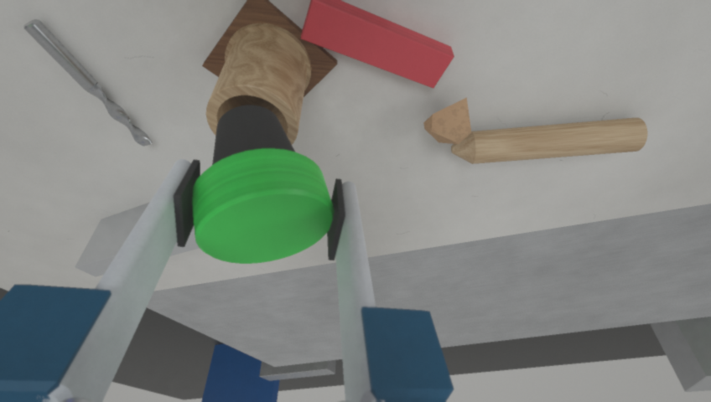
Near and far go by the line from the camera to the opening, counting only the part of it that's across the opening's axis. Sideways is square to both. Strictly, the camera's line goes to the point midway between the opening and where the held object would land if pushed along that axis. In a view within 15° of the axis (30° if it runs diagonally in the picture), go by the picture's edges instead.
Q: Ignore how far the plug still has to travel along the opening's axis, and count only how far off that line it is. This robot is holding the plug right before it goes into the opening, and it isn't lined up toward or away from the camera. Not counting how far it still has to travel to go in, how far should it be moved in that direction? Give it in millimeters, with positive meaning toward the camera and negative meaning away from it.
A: -15.8 mm
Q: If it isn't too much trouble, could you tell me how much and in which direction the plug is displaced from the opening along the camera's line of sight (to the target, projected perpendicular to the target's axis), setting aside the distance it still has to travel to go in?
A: 15.8 mm toward the camera
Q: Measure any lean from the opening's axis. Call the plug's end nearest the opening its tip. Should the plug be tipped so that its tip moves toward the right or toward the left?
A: Its tip should move toward the right.
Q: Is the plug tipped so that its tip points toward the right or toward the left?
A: Its tip points toward the left.
